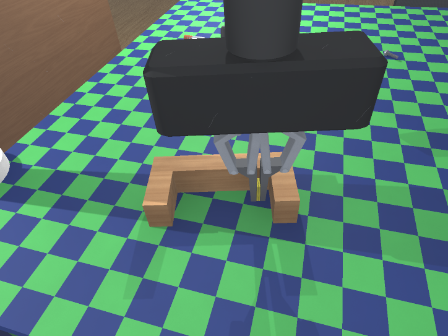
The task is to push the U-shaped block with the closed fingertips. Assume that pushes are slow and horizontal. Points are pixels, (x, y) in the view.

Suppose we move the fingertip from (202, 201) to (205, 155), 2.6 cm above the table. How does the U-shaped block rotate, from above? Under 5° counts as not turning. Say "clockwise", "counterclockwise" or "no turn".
clockwise
